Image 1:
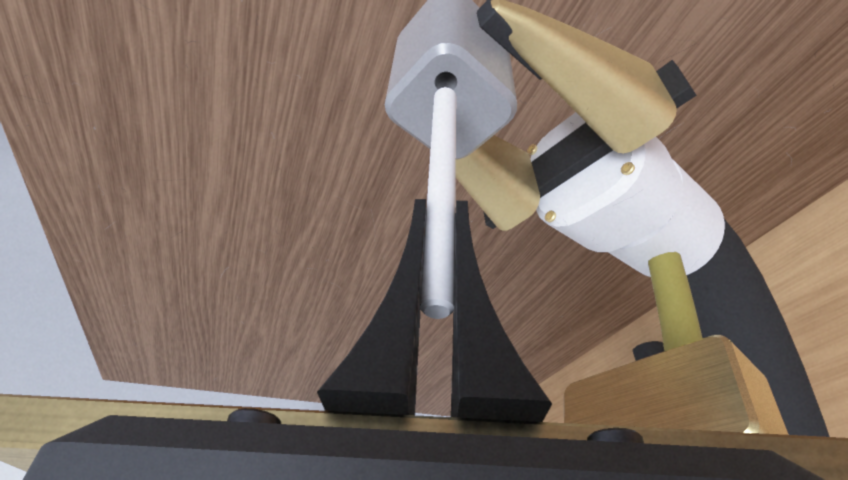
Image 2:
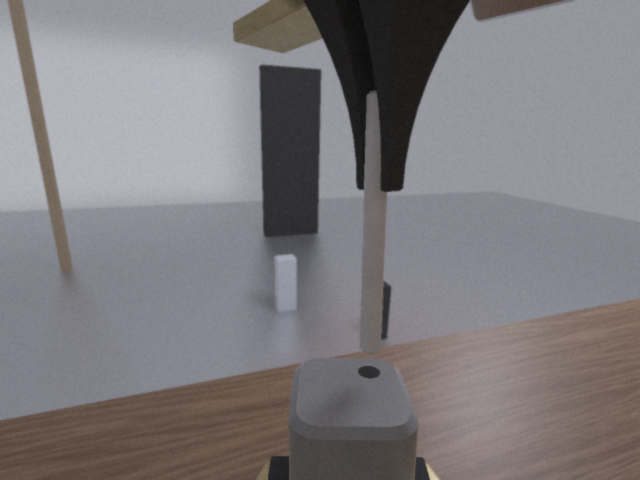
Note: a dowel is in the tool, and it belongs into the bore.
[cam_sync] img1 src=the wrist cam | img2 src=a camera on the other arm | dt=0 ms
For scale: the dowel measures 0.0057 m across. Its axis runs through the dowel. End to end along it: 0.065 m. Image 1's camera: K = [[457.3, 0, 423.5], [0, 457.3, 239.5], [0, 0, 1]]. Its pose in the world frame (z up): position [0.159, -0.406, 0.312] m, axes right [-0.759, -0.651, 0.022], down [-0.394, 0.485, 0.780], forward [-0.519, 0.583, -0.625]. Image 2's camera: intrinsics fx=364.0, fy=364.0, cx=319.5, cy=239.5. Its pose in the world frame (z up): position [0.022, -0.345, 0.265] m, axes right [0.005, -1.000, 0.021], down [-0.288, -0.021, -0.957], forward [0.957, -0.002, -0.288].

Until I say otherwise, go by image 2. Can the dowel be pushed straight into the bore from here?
Yes. It's lined up and straight, so push it straight in.
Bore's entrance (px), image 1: (445, 82)
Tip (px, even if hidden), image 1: (445, 96)
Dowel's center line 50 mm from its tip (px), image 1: (439, 242)
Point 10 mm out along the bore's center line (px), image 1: (445, 103)
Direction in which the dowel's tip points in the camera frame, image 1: [0.05, -0.75, 0.66]
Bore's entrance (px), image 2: (369, 371)
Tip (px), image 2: (369, 349)
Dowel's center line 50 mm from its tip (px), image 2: (376, 159)
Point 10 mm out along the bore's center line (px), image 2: (370, 338)
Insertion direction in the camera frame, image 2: [0.00, 0.98, 0.21]
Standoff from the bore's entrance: 6.8 mm
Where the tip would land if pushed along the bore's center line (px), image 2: (369, 371)
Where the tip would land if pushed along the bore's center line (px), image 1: (445, 82)
